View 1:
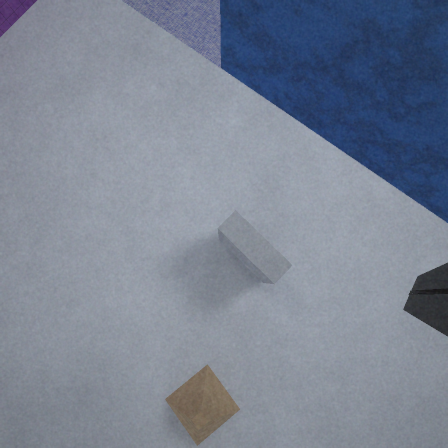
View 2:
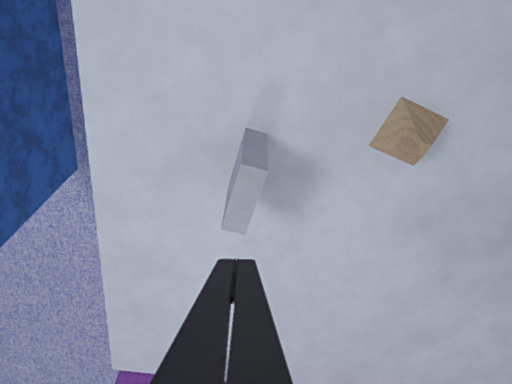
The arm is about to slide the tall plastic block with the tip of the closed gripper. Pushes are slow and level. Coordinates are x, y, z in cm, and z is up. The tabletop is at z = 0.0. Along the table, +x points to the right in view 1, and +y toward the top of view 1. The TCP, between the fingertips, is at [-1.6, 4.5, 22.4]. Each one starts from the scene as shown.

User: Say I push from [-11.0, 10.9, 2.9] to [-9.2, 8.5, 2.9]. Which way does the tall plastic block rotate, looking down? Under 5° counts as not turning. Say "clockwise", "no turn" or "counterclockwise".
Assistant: counterclockwise

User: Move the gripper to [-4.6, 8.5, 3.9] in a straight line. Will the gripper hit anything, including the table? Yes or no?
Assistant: Yes
